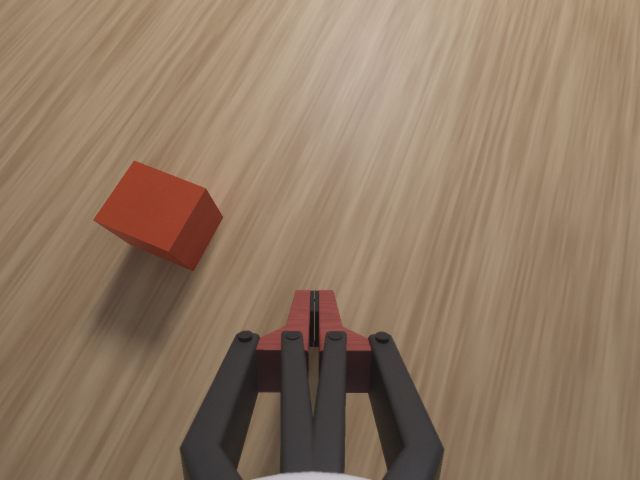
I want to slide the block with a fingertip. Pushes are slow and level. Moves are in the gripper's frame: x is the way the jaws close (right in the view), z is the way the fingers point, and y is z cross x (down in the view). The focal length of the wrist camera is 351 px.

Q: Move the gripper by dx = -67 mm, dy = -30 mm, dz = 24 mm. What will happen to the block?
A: It slides along with almost no turn.
